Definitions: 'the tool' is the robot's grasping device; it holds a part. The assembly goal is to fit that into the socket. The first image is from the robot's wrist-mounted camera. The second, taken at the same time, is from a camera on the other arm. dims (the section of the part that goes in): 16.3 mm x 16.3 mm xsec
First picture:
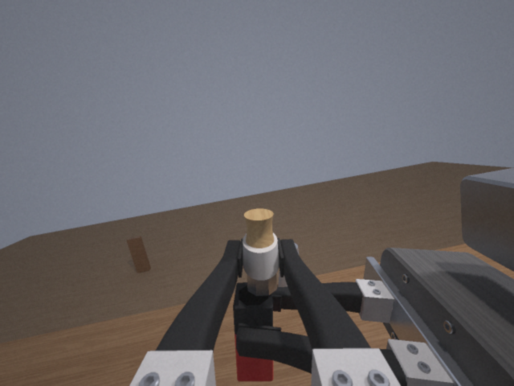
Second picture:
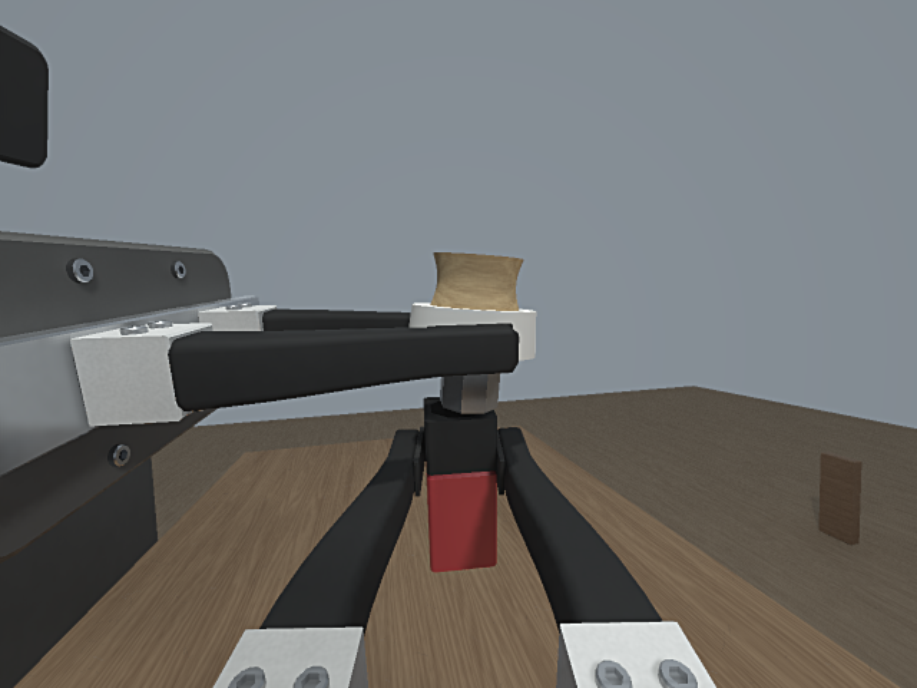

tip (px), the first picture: [262, 287]
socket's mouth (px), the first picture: [253, 294]
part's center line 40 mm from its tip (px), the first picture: [258, 219]
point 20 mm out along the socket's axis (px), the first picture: [252, 262]
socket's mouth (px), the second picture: [457, 406]
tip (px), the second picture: [467, 404]
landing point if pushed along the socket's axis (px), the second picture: [468, 412]
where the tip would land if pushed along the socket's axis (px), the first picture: [262, 291]

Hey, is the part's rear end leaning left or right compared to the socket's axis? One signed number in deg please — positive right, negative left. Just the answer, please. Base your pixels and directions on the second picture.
5

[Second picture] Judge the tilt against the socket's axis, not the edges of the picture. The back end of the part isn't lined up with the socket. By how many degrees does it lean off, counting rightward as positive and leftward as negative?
+5°

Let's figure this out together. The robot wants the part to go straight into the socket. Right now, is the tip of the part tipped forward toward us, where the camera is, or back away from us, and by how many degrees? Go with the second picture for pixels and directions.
Forward toward us, 2 degrees.

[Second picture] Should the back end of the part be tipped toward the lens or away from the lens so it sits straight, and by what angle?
Toward the lens, 2°

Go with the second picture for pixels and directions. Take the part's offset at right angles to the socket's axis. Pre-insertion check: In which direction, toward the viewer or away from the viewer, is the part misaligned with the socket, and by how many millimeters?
Toward the viewer, 5 mm

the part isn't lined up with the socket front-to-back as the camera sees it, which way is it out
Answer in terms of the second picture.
forward, toward the camera

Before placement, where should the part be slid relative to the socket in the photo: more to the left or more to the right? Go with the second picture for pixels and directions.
It should be slid more to the left.

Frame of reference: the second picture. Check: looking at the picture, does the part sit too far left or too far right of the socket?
Too far right

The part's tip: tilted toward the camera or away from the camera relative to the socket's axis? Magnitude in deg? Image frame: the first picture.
toward, 5 degrees

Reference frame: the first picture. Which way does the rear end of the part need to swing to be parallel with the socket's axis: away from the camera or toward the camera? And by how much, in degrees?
toward, 5 degrees
